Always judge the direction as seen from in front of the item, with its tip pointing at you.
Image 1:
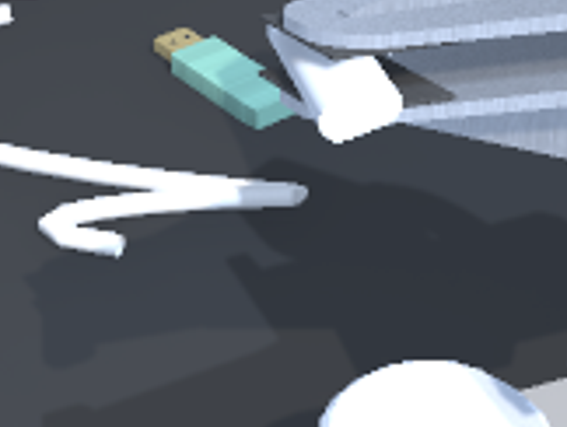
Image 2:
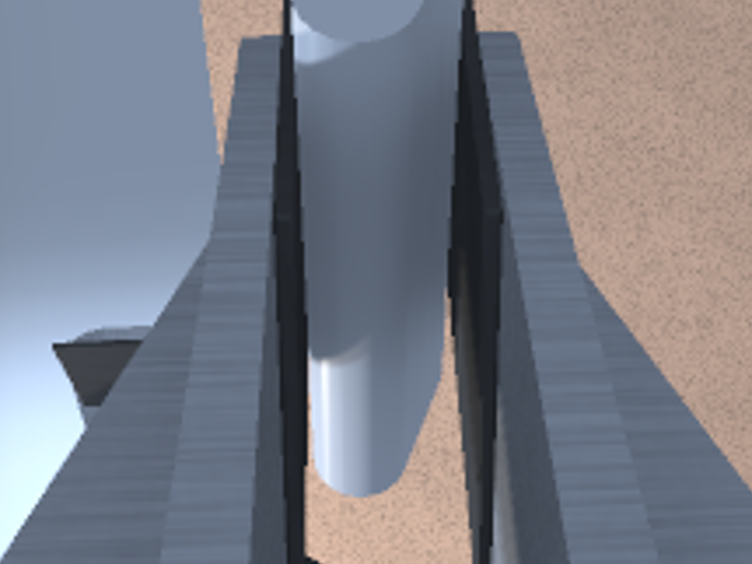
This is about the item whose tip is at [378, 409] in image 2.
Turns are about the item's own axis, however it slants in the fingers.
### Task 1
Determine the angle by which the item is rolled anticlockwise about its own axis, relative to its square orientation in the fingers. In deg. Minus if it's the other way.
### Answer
22
